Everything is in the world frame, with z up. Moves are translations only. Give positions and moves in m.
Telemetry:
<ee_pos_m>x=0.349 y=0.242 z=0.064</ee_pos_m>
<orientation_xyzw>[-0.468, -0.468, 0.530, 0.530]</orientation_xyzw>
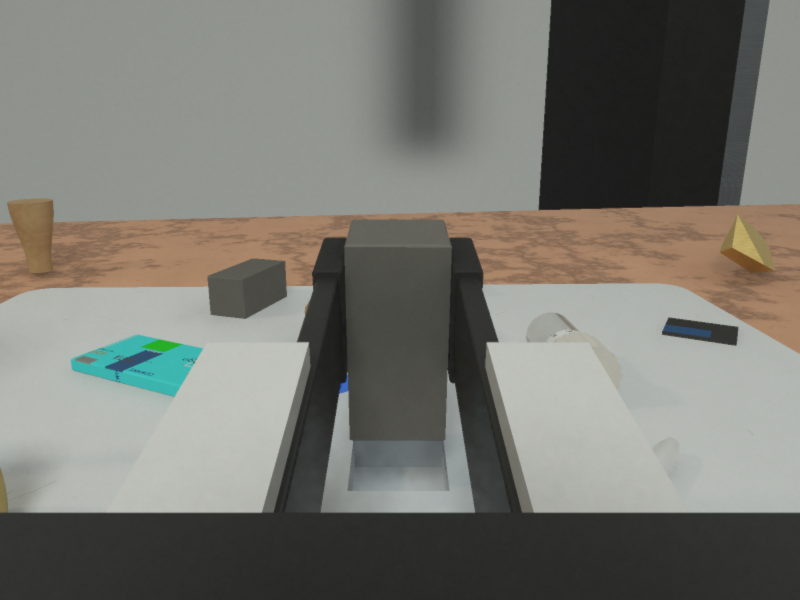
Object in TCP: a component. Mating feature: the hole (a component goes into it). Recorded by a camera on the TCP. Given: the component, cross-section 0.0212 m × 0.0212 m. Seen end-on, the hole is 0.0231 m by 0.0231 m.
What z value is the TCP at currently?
0.064 m

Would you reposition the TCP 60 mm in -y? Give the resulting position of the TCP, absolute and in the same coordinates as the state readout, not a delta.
x=0.349 y=0.182 z=0.064
